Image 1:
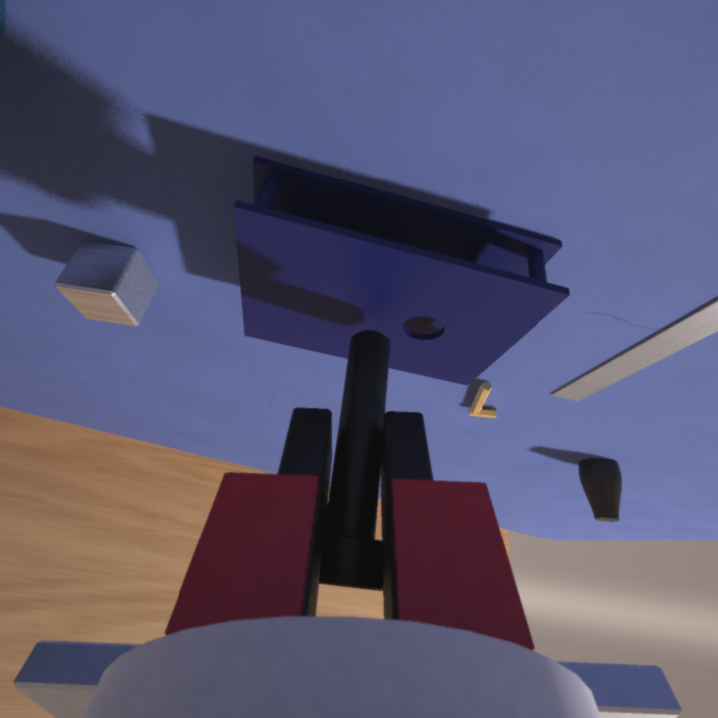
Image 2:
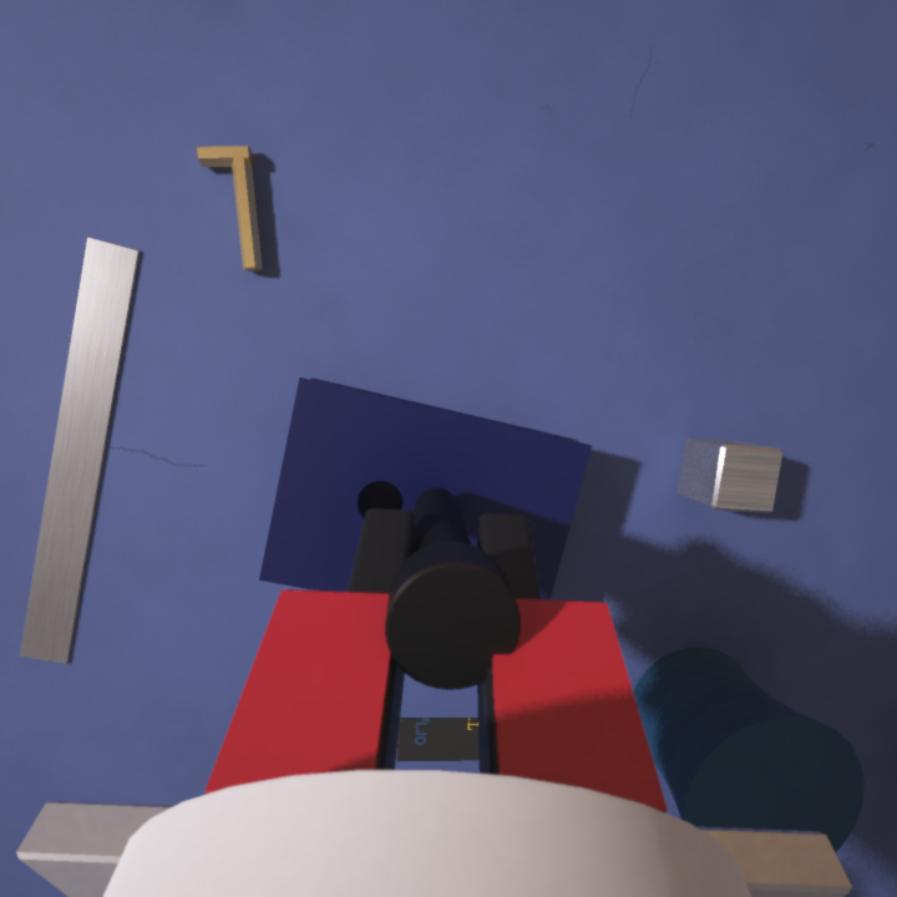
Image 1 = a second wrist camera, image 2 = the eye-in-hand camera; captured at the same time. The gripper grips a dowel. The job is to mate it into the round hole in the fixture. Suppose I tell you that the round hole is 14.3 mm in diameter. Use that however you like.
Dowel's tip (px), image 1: (370, 338)
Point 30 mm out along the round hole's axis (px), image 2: (374, 532)
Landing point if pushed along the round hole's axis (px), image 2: (435, 503)
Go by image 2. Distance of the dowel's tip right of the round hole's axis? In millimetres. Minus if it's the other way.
17.2
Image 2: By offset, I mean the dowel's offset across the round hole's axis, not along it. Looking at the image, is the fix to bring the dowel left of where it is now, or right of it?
The fix is to bring it left.
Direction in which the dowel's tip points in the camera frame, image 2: [-0.06, -0.14, 0.99]
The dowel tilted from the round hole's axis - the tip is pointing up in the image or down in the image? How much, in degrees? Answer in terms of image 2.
0 degrees
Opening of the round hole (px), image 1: (423, 328)
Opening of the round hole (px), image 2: (380, 503)
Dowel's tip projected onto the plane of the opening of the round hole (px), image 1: (373, 323)
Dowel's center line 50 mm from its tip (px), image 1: (354, 492)
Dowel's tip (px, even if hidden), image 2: (436, 508)
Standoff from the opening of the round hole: 6.3 mm
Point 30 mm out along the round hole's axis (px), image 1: (417, 410)
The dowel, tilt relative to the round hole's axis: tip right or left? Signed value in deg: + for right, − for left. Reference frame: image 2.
2
